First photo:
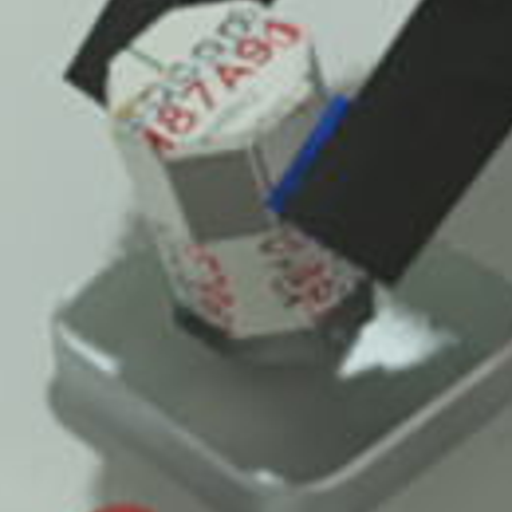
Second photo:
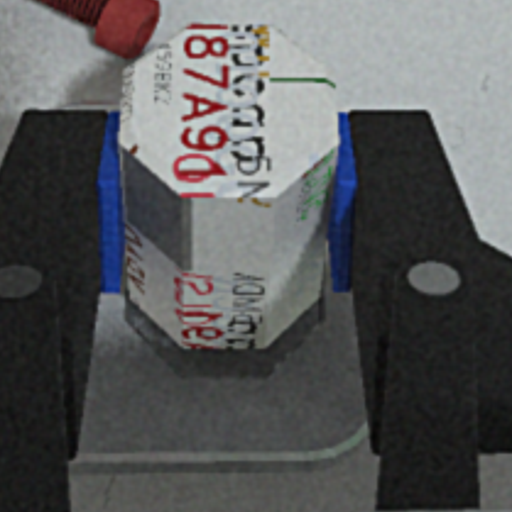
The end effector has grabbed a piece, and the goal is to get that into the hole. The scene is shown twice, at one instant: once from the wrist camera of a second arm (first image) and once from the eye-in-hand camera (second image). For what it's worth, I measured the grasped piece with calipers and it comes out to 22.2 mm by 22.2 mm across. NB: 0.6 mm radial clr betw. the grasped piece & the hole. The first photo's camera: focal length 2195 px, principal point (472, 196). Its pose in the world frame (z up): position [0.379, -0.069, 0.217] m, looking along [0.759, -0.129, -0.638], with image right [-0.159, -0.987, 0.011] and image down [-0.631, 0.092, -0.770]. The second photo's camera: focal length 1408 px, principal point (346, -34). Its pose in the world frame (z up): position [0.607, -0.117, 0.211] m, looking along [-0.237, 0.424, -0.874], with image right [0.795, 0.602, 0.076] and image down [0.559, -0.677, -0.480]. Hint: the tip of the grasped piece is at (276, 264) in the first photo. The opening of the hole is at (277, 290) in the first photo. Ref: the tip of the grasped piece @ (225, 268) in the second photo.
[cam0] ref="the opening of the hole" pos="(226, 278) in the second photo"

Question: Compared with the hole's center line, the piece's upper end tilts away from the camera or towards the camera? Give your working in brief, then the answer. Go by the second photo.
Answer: If it were straight, the piece would be seen about 17° from end-on
It's seen about 30° from end-on
Its upper end leans 30 - 17 = 13° away from the camera, so its lower end points towards the camera
Answer: away
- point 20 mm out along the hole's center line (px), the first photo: (269, 160)
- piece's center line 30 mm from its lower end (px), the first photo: (214, 93)
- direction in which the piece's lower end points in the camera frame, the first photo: [0.15, 0.64, 0.75]
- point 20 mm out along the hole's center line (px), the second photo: (226, 227)
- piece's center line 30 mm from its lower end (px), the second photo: (229, 121)
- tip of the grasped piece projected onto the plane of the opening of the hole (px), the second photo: (225, 278)
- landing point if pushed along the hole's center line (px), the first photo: (277, 291)
